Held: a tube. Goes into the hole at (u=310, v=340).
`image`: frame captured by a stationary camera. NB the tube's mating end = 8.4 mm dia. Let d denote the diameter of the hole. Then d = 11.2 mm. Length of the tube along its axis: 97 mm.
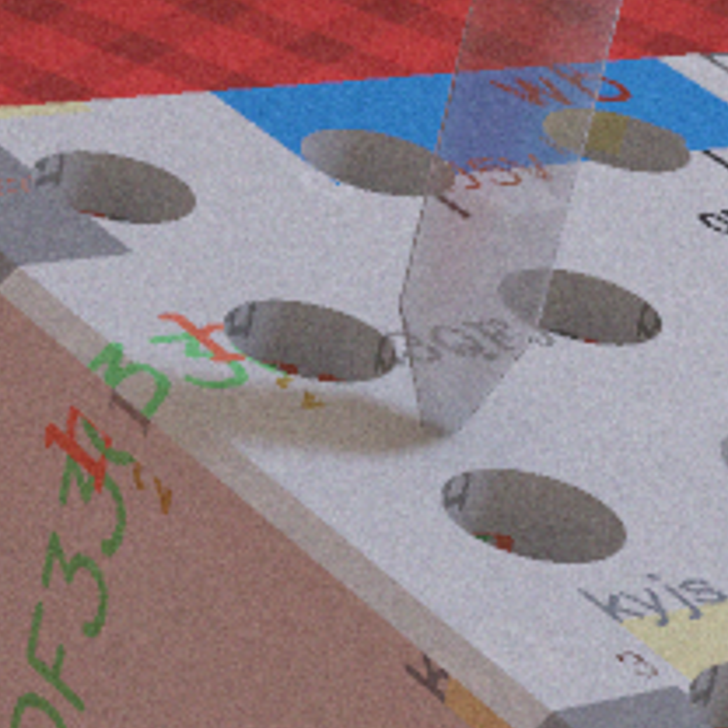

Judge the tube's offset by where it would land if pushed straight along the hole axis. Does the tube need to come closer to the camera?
No.
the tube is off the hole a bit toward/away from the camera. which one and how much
toward, 8.5 mm
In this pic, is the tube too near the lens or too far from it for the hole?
Too near
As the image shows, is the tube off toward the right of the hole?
Yes
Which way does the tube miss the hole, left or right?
right
